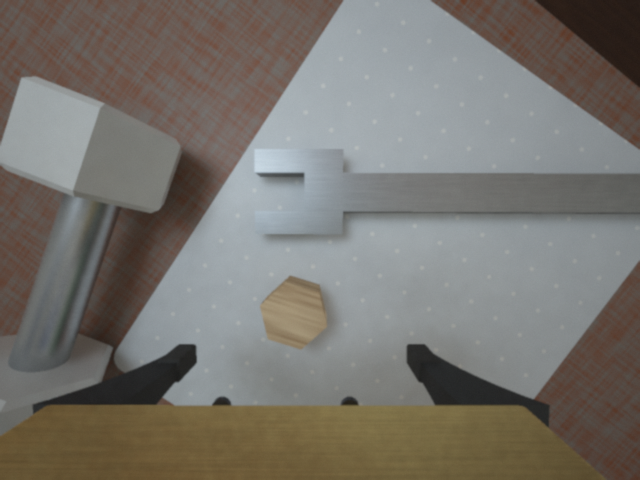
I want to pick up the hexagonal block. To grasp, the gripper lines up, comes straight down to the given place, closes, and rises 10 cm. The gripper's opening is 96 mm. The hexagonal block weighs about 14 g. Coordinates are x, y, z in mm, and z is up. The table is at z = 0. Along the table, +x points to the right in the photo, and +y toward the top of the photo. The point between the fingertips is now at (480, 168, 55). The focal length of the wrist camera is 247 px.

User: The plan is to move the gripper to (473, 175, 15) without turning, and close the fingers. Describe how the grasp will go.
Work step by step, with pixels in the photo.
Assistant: Open fingertips: (217, 310) and (372, 309)
Their height above the table: 15 mm
Way in: clear.
The fingers overlap it by 6 mm from their tips.
Width at the pads: 38 mm
Once gripped, the pads press on it about 10° from head-on.
Weight: about 14 g
Center of mass: (295, 310), 2 mm horizontally from the middle of where it's gripped
The pads can hold that.
Answer: It's held firmly, and lifts cleanly.
